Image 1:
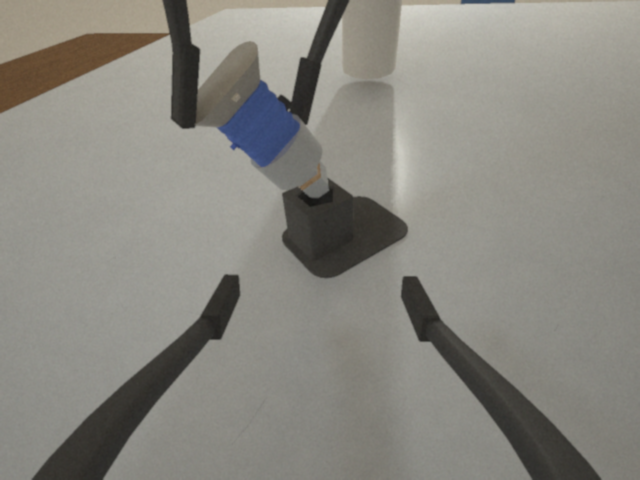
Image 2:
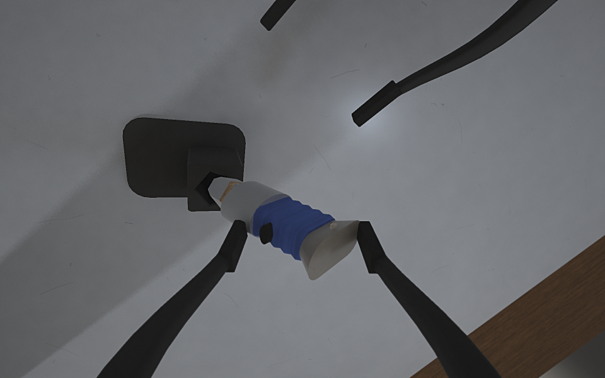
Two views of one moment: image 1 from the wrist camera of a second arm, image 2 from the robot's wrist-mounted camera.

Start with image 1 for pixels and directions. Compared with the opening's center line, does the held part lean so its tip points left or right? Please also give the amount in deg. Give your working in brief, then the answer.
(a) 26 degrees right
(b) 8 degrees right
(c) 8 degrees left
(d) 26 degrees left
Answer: Tip at (320, 188)
50 mm back along its center line: (268, 134)
If it were straight, that would be at (314, 98)
The difference has a component of 47.8 px left
At about 2.19 px/mm, that's 47.8 / 2.19 = 21.8 mm
Its back end leans asin(21.8 / 50) = 26° that way, so its tip points right
=> a
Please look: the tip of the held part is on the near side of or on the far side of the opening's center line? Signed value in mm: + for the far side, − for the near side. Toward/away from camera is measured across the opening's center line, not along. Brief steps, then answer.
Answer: Image 1: tip at (320, 188), opening at (317, 194)
Image 2: tip at (216, 187), opening at (215, 189)
Let g be the gap along the axis, d the offset away from image 1's camera, and s the offset to the right in image 1
s ≈ 2.4 mm
In image 1 it looks 3.4 mm out along the axis: 0.82 g + 0.57 d = 3.4
In image 2 it looks 0.6 mm across the axis (right is positive): -0.64 d - 0.77 s = 0.6
Solving: g = 6.8 mm, d = -3.8 mm
=> -3.8
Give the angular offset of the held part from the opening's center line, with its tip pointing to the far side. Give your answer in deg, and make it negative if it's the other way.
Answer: 22
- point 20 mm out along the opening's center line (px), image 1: (314, 164)
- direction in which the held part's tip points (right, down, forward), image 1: [0.47, 0.37, 0.80]
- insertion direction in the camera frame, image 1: [0.06, 0.75, 0.66]
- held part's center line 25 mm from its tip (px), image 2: (245, 201)
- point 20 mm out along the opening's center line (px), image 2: (217, 204)
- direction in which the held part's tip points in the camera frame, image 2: [-0.78, -0.31, 0.55]
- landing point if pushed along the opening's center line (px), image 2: (215, 182)
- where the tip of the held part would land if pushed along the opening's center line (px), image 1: (321, 198)
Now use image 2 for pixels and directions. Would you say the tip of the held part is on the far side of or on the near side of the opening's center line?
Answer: near side
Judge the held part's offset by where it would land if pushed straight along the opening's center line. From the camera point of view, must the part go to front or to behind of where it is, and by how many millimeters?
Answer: To behind, 4.5 mm
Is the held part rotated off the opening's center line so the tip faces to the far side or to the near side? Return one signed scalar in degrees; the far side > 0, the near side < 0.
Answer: -2
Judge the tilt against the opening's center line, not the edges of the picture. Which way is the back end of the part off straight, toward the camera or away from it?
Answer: Away from the camera, by 2°.
